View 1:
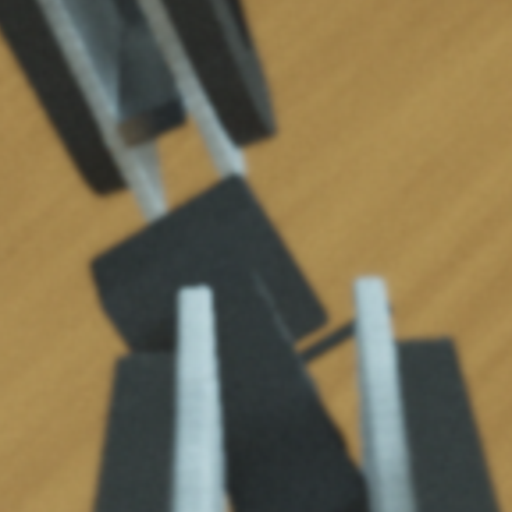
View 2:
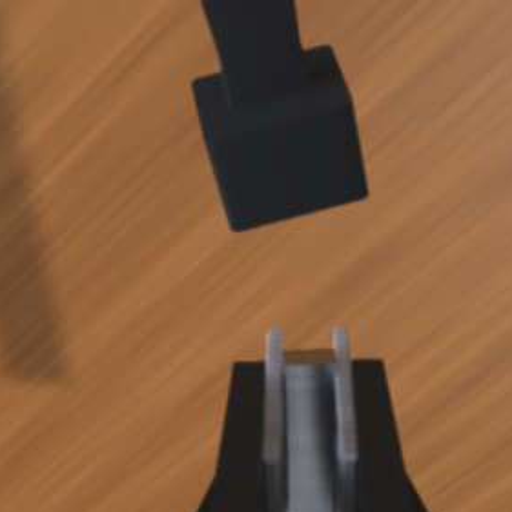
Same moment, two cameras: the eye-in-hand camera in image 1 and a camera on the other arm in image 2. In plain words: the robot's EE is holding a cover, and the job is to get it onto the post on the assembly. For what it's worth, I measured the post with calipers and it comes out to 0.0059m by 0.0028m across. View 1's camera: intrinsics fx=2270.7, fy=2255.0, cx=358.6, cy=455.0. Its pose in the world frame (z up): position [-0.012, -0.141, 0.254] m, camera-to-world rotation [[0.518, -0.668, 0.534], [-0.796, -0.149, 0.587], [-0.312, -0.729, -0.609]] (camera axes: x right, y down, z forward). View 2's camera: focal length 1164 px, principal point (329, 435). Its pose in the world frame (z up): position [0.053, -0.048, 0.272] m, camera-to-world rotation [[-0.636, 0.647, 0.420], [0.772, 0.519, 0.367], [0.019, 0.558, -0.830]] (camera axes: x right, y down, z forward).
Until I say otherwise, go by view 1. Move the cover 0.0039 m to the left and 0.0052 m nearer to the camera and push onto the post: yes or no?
No. Swing the cover's rear end 6.3 degrees to the left and 11.6 degrees further from the camera, pivoting on its leading end. Twist it 5.5 degrees clockwise, as seen from its rear end. Then make that move, and slide it straight on.
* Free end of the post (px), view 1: (152, 124)
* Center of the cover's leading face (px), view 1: (198, 271)
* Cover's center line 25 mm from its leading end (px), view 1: (240, 366)
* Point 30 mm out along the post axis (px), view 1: (147, 285)
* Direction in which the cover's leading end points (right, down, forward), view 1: [-0.18, -0.34, 0.92]
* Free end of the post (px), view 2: (309, 356)
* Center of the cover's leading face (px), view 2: (291, 185)
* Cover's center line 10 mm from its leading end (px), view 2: (272, 103)
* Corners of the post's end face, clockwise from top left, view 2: (281, 350), (334, 347), (337, 362), (283, 365)
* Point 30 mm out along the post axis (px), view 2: (307, 97)
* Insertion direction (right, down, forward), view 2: [-0.01, 0.76, 0.65]
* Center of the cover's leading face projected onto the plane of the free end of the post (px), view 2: (294, 324)
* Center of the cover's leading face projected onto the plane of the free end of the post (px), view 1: (196, 180)
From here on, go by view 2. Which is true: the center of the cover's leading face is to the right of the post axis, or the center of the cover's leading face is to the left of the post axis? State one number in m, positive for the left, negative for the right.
0.0017
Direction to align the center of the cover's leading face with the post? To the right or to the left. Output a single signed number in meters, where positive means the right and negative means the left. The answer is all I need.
0.0017
